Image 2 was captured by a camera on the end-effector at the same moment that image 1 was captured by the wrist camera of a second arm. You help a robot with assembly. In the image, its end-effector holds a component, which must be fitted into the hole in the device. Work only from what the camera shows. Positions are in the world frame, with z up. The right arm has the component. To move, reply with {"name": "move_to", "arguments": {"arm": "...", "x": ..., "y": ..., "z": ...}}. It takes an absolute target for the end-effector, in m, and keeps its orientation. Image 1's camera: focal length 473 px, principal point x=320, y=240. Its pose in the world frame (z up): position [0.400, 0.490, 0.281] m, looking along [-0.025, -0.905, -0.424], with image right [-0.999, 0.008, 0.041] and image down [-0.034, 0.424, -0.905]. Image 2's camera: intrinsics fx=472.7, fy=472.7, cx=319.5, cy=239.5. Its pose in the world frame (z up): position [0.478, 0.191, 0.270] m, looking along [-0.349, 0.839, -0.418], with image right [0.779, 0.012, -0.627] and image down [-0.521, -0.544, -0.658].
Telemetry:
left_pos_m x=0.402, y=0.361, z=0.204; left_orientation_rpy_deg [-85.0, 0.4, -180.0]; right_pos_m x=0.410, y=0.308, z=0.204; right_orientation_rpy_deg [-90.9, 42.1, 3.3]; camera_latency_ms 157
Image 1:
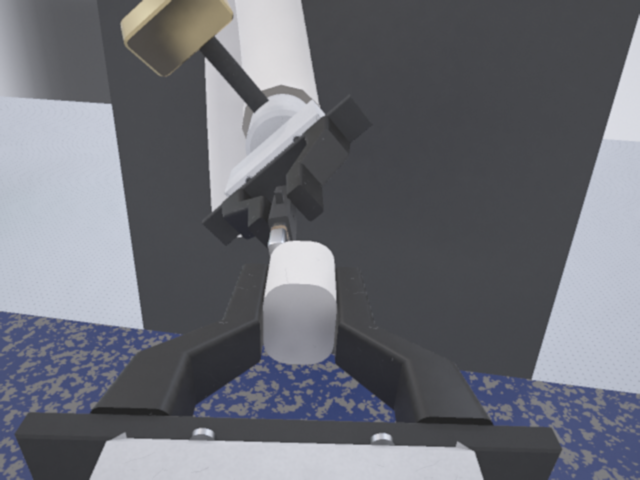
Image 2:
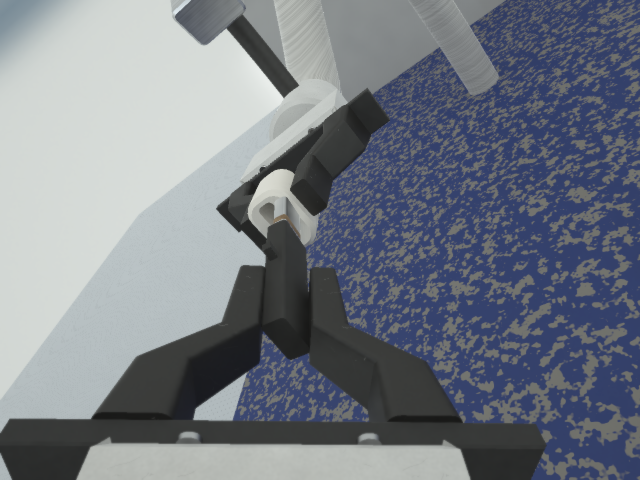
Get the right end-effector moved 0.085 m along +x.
{"name": "move_to", "arguments": {"arm": "right", "x": 0.495, "y": 0.308, "z": 0.204}}
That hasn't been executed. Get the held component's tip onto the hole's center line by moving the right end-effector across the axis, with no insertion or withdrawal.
{"name": "move_to", "arguments": {"arm": "right", "x": 0.402, "y": 0.308, "z": 0.203}}
